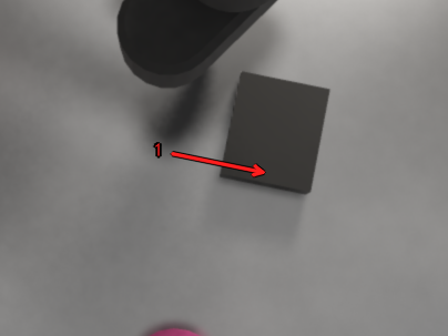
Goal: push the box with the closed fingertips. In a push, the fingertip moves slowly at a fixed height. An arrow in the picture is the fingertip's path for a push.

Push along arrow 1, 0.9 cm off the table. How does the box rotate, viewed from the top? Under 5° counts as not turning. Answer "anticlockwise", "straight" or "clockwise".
anticlockwise

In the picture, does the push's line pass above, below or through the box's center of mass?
Below it

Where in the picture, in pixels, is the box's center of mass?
(274, 133)

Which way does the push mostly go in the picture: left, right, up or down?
right

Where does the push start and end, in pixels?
From (172, 153) to (262, 172)
